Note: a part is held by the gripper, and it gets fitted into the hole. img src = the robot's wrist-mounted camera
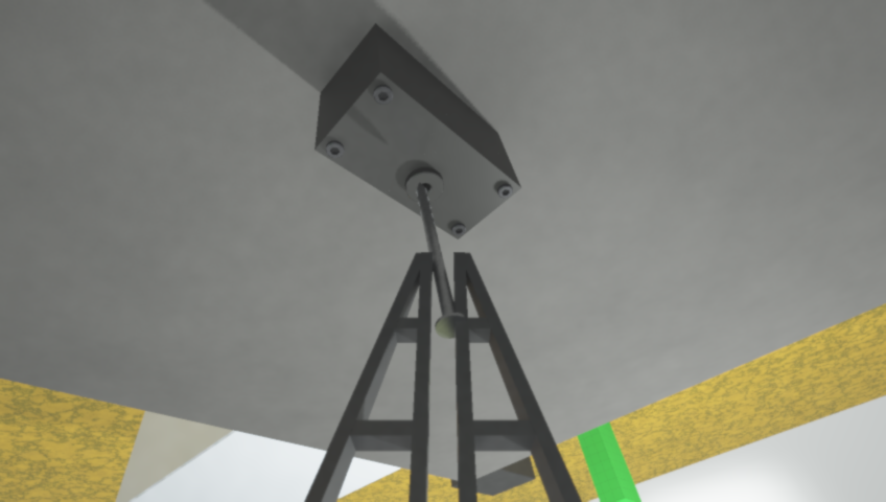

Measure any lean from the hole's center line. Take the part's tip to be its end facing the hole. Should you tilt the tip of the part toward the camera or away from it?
toward

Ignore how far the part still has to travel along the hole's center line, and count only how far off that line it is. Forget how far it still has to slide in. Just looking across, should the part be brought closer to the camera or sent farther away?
farther away

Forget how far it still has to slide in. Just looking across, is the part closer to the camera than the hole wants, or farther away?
closer

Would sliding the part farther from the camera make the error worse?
No

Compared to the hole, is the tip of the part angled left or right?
Left.

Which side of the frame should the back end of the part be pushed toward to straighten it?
Left

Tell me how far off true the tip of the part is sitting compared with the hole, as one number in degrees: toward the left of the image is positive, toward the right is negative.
1.5°

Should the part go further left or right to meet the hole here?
right

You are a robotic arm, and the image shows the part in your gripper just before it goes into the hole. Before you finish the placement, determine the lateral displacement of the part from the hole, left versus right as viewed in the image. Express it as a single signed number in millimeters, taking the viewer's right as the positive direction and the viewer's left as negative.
-1.8 mm
